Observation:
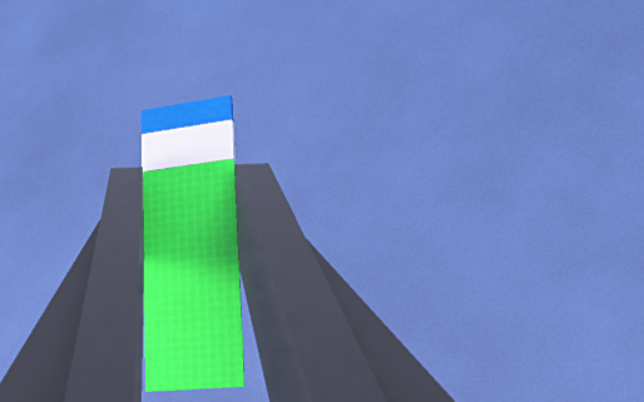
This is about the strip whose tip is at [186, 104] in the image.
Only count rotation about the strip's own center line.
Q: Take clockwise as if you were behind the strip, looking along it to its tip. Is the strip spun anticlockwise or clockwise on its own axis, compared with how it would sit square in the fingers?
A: Anticlockwise
